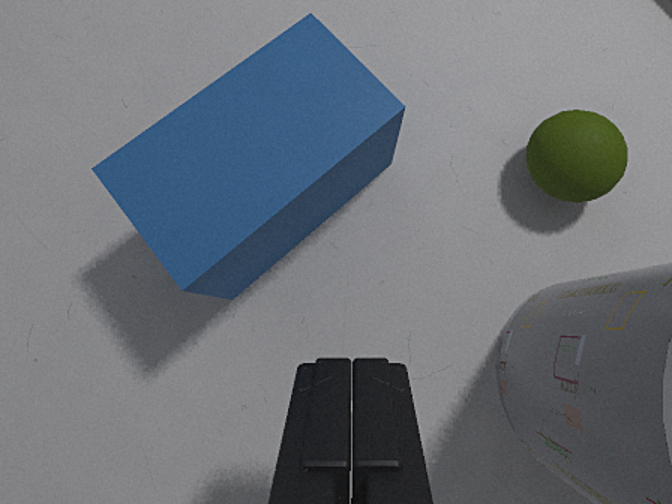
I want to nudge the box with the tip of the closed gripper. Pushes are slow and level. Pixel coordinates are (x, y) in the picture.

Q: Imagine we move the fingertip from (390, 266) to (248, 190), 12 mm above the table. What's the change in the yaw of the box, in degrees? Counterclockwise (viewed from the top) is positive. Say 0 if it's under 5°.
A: -37

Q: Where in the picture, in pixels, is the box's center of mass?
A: (269, 165)
